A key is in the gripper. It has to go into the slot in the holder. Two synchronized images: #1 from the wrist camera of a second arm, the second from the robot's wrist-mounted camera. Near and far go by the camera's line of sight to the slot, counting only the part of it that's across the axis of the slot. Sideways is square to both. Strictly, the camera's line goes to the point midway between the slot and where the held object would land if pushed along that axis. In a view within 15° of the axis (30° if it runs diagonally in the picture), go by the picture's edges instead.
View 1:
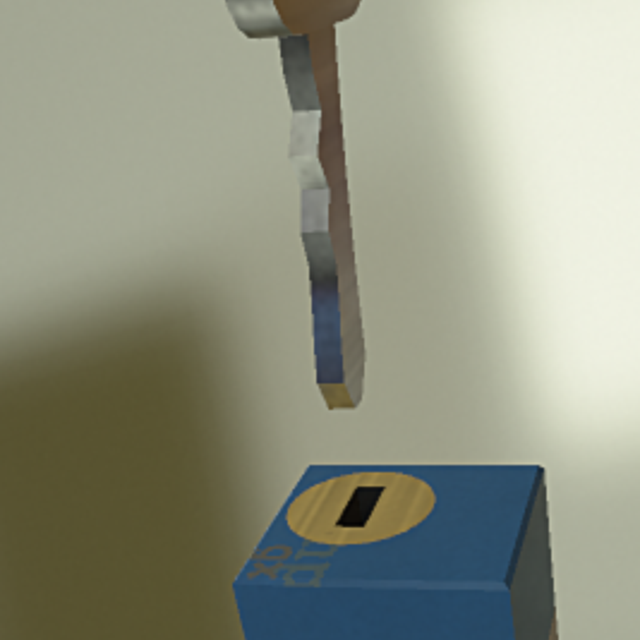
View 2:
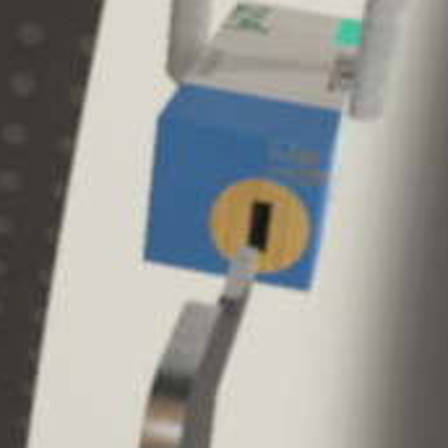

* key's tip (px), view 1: x=345, y=404
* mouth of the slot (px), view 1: x=360, y=506
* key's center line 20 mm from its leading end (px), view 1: x=317, y=158
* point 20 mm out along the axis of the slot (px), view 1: x=329, y=276
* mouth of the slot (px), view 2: x=259, y=226
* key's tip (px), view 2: x=247, y=257
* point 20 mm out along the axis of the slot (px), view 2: x=233, y=298
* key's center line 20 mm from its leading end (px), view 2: x=218, y=337
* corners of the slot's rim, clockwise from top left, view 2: x=252, y=199, x=273, y=202, x=266, y=253, x=246, y=249
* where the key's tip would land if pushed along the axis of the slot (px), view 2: x=259, y=226
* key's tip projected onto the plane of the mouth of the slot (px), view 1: x=360, y=506
